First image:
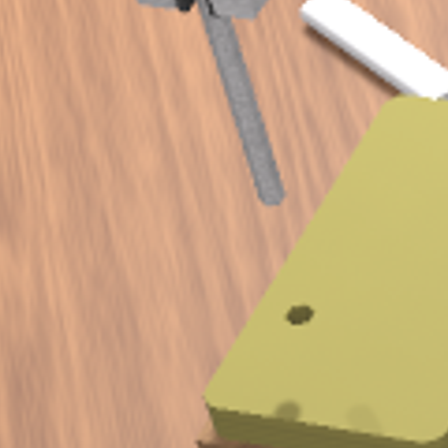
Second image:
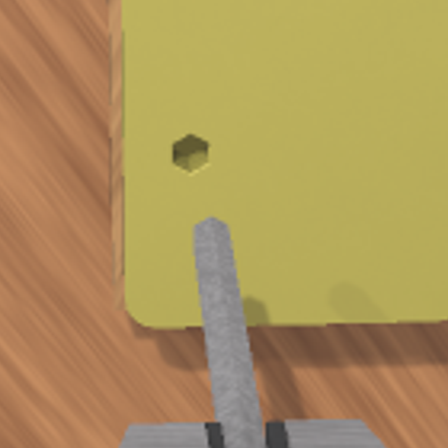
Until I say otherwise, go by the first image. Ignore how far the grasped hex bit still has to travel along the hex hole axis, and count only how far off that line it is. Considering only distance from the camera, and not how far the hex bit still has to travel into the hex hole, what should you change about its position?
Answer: Move it closer to the camera
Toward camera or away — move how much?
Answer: 1 mm toward the camera.
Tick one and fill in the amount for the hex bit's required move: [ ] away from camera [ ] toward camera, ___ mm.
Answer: Toward camera, 1 mm
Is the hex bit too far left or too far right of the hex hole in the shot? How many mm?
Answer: Right, 1 mm
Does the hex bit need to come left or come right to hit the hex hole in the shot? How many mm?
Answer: Left, 1 mm
